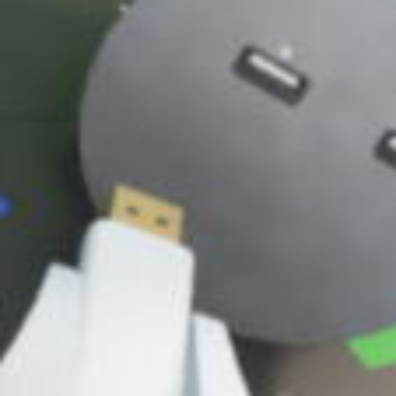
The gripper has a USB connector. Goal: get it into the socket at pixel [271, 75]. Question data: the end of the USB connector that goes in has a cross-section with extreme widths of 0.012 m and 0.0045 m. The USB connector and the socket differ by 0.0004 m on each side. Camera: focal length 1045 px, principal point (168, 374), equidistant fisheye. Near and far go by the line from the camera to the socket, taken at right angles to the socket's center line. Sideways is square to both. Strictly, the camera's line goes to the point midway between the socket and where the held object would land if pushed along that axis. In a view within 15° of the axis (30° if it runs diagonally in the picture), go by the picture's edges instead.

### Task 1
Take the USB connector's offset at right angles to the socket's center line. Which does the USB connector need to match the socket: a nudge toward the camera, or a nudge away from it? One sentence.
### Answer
It needs a nudge toward the camera.

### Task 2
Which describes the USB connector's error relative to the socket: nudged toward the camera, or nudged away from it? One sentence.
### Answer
It's nudged away from the camera.

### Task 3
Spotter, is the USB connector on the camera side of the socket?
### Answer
No

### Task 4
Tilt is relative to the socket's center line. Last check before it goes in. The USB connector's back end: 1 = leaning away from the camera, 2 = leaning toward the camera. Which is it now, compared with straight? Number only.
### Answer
1

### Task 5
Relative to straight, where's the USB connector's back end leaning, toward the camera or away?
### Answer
It's leaning away from the camera.

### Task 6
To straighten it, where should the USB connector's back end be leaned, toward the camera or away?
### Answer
It should be leaned toward the camera.

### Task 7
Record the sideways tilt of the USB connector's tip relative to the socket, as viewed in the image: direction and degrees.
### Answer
Left, 11°

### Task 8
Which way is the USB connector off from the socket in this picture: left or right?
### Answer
left
